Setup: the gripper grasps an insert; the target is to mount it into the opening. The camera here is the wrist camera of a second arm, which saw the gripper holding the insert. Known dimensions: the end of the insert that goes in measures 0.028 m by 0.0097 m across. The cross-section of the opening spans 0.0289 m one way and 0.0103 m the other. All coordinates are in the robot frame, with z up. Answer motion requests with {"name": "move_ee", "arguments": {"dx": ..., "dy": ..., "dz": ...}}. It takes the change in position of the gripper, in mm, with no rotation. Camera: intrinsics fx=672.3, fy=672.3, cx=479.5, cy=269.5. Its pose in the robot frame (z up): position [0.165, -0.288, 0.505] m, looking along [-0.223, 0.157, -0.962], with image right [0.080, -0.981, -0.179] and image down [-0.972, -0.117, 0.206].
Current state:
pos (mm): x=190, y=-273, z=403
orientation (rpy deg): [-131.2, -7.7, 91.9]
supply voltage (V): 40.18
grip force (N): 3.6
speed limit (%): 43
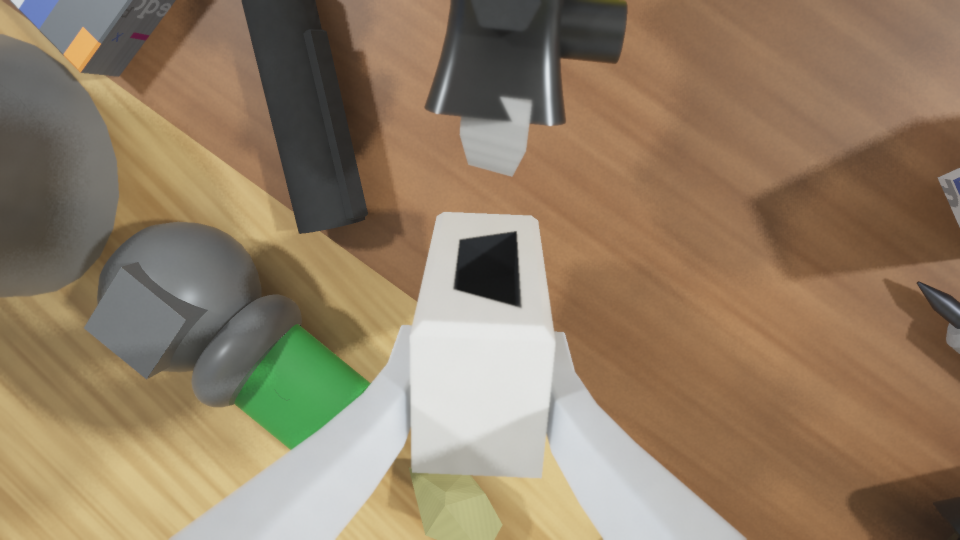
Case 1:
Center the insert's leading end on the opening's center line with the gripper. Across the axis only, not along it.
{"name": "move_ee", "arguments": {"dx": -1, "dy": -1, "dz": 6}}
